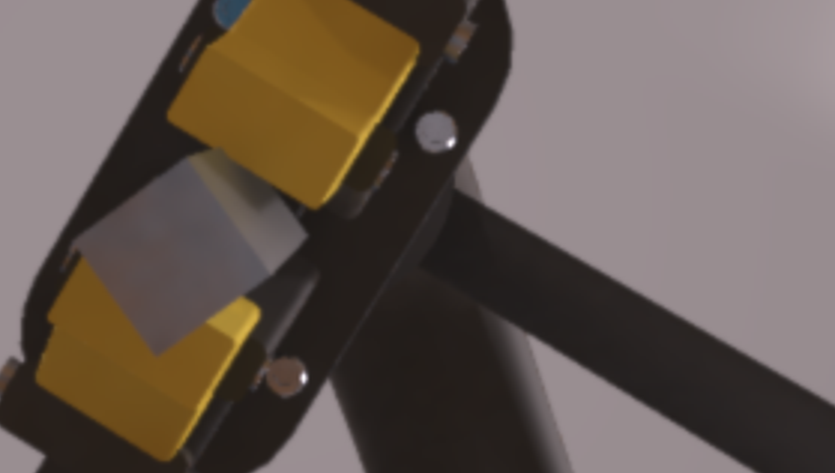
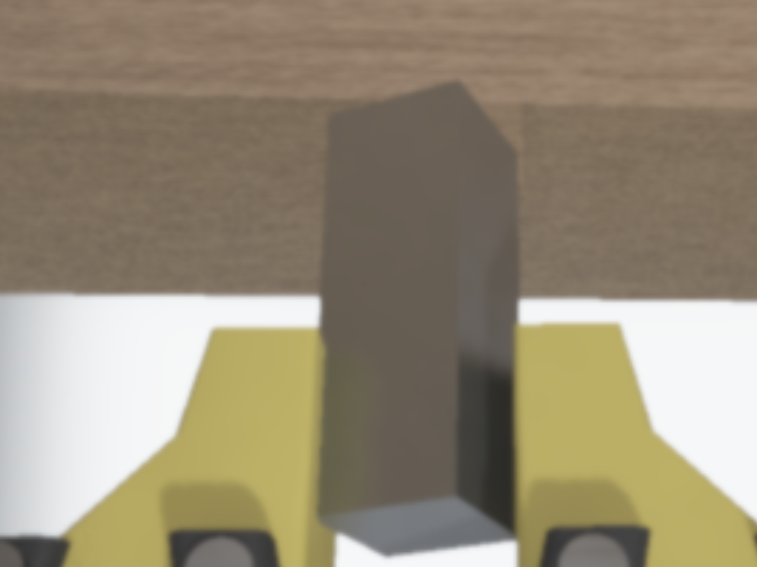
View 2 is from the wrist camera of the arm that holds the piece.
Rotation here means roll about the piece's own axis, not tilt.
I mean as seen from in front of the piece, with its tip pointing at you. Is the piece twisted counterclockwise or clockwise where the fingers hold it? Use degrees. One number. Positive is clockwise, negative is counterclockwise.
23
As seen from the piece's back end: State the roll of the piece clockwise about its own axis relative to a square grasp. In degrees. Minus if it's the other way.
-23
